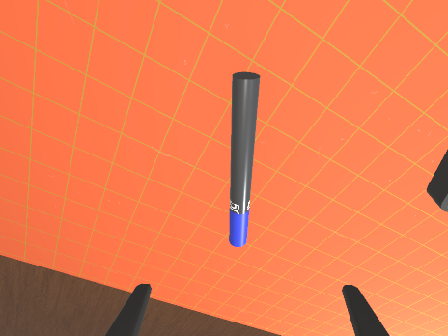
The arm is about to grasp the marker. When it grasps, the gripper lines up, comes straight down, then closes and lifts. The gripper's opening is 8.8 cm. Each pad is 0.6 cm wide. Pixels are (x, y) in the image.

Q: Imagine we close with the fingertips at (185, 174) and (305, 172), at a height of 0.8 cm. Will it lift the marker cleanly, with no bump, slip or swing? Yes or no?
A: Yes
